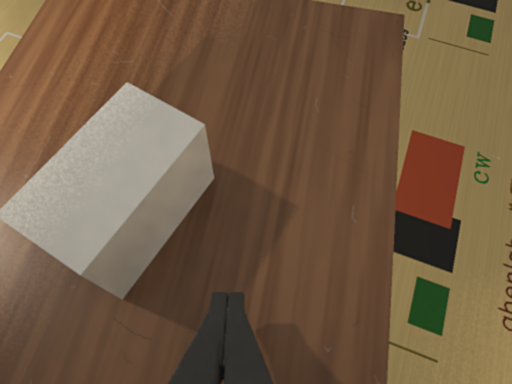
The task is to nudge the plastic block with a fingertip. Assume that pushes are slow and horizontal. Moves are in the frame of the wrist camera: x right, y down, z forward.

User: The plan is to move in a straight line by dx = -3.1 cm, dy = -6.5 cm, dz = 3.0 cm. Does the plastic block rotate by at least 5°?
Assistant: Yes

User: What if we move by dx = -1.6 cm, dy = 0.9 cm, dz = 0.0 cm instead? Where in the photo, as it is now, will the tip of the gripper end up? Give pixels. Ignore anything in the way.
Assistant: [183, 326]
